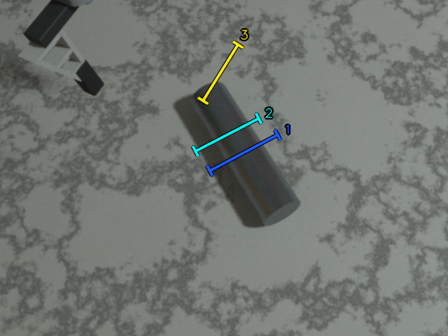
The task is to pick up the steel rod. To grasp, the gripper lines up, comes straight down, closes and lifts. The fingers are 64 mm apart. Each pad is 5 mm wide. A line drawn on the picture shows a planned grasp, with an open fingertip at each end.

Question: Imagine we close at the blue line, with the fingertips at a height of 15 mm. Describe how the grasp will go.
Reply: It's held firmly, and lifts cleanly.
